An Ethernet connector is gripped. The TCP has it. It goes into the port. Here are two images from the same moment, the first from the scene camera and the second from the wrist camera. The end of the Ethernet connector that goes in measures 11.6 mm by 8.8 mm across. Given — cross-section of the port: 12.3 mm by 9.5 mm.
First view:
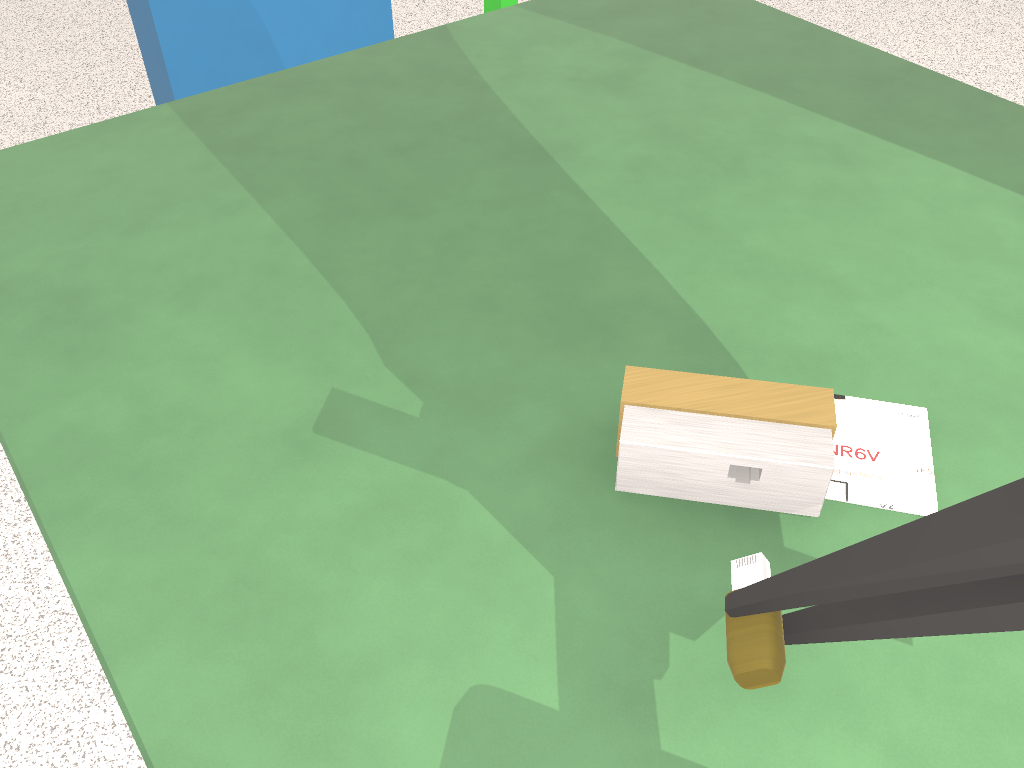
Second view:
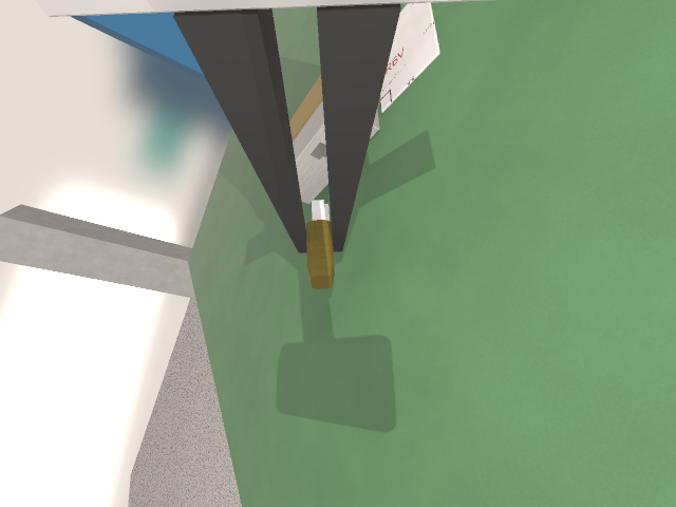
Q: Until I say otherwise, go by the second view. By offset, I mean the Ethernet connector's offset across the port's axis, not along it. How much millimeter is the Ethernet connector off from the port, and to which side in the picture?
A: 0.9 mm to the left

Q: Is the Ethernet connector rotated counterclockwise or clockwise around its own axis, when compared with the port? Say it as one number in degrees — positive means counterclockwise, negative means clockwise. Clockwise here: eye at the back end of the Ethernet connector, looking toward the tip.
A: 35

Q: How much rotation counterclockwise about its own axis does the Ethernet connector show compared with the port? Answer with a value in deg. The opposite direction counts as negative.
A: 35

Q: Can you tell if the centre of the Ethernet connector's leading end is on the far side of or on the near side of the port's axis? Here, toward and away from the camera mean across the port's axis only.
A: Near side

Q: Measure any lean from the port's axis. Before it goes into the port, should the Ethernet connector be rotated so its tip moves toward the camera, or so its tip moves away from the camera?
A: It should be rotated so its tip moves toward the camera.

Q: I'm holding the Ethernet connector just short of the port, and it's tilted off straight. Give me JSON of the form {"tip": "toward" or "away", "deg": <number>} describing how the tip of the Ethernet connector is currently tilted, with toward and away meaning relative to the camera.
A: {"tip": "away", "deg": 2}
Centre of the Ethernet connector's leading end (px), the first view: [750, 561]
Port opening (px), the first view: [744, 472]
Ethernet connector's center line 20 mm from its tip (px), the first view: [753, 609]
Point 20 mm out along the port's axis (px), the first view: [744, 512]
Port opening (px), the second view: [320, 151]
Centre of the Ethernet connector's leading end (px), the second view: [318, 206]
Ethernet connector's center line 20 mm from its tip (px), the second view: [319, 237]
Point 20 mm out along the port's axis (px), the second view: [320, 176]
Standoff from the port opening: 44.0 mm
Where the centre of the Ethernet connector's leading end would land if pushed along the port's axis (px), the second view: [318, 147]
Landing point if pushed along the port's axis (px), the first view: [749, 469]
